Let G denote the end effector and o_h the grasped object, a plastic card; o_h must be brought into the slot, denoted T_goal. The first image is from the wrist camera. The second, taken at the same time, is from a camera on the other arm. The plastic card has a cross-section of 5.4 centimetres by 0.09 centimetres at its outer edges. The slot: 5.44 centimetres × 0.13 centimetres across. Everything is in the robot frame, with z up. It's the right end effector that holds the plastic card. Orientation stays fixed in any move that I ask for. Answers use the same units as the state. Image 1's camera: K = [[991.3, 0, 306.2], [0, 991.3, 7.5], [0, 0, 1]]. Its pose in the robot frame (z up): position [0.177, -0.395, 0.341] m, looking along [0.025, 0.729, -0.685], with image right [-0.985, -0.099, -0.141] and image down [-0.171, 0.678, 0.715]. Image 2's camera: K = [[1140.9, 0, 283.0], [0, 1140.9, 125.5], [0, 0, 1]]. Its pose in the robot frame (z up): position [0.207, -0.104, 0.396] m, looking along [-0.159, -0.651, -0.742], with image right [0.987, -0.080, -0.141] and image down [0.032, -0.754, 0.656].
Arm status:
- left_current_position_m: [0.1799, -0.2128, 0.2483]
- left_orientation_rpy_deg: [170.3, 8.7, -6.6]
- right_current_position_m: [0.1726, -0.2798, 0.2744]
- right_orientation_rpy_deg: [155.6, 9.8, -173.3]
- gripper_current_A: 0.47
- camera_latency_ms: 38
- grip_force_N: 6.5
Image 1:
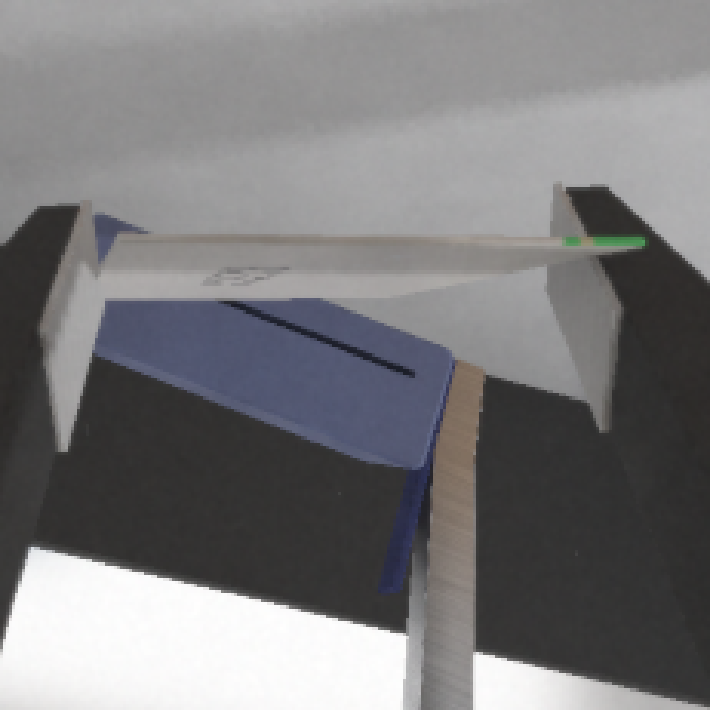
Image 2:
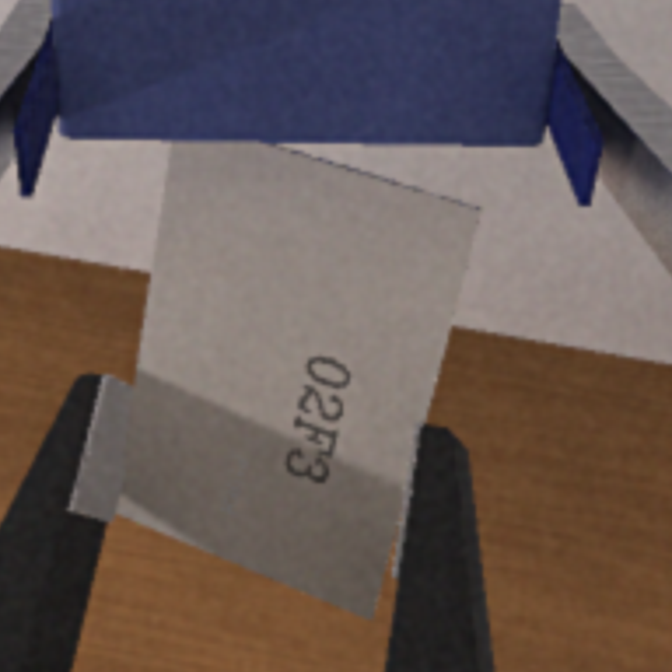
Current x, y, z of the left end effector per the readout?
[0.1799, -0.2128, 0.2483]
